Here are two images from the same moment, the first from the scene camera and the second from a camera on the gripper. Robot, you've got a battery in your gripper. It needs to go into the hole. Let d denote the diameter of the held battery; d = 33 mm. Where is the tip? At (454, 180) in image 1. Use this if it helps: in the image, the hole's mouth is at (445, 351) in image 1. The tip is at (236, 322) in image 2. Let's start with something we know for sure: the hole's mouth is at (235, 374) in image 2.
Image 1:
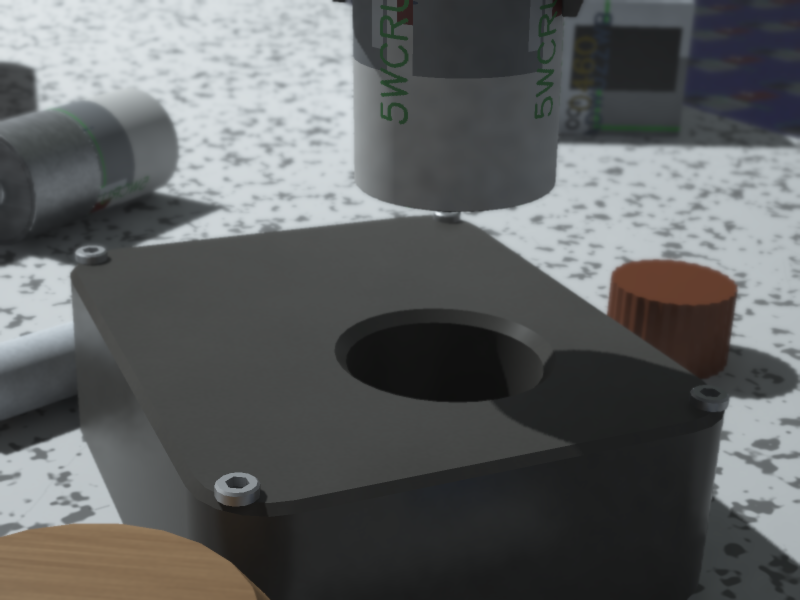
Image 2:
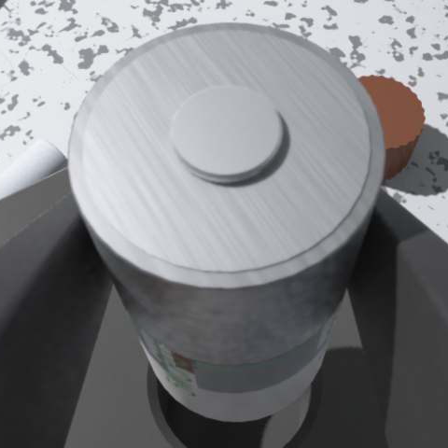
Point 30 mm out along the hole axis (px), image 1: (454, 184)
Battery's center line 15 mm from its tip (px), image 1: (456, 90)
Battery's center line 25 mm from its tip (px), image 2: (233, 269)
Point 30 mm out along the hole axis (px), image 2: (237, 330)
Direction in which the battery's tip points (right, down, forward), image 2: [0.01, 0.58, 0.81]
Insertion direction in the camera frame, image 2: [-0.02, 0.59, 0.80]
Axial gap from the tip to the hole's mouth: 0.0304 m
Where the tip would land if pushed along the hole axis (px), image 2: (234, 369)
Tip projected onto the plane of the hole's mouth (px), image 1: (445, 348)

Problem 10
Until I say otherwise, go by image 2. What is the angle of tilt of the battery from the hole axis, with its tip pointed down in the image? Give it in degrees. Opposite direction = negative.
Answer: -1

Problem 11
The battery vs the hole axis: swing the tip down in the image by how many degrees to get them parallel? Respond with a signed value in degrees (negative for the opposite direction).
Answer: 1

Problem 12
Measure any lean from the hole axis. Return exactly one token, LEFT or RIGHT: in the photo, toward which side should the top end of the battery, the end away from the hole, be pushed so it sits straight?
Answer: RIGHT

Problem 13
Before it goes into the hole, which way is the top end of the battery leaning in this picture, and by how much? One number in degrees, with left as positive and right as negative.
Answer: 2°

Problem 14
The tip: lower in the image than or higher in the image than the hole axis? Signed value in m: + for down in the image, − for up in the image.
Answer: -0.0012

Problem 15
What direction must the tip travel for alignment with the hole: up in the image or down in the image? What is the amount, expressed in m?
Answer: 0.0012 m down

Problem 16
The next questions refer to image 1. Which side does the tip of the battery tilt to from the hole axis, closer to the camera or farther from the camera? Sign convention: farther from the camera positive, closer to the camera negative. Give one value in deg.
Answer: 1
